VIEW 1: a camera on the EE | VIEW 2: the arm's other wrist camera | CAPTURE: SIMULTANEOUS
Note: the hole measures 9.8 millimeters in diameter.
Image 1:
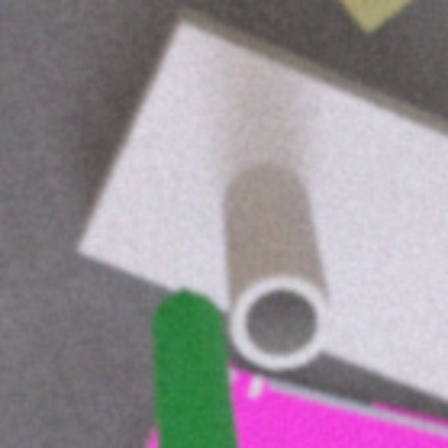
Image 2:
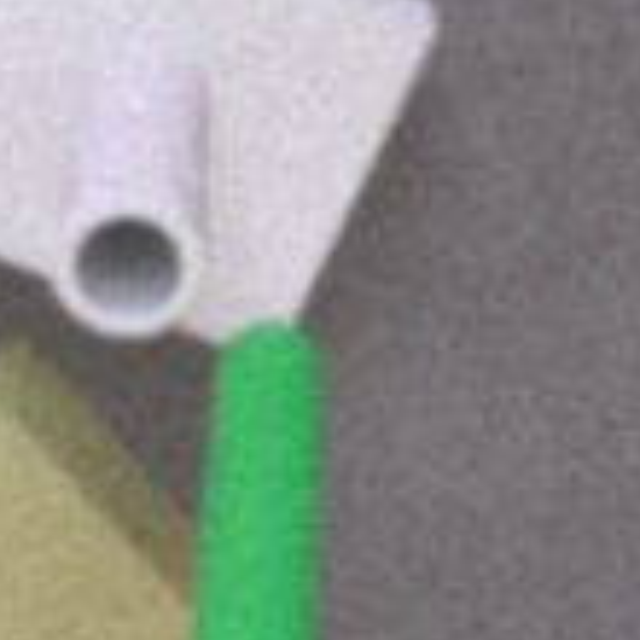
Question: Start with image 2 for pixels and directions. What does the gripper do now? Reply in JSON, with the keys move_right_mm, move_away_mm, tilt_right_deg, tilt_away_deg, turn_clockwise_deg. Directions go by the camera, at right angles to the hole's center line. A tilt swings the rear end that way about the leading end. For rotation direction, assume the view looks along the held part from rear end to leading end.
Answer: {"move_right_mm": -13.0, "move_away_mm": -4.5, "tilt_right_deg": 2, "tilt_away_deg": 0, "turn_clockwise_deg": 0}

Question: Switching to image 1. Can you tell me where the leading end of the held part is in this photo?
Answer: [184, 288]

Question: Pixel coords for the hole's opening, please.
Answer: [281, 322]

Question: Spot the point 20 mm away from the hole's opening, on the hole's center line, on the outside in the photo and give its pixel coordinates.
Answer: [289, 389]

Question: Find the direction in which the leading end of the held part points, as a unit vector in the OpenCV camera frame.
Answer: [-0.03, -0.31, 0.95]

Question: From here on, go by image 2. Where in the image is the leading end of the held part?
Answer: [272, 318]

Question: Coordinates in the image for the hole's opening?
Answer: [127, 266]

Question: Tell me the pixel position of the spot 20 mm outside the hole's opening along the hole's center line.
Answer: [119, 356]

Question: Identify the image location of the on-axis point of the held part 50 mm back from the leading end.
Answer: [255, 574]

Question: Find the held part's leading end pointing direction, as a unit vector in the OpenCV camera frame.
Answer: [0.03, -0.56, 0.83]

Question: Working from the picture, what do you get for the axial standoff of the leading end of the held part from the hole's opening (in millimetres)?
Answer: 0.2 mm

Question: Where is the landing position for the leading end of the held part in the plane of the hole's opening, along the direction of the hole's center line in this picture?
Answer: [272, 317]

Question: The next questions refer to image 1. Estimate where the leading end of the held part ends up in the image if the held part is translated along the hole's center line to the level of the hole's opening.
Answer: [184, 288]
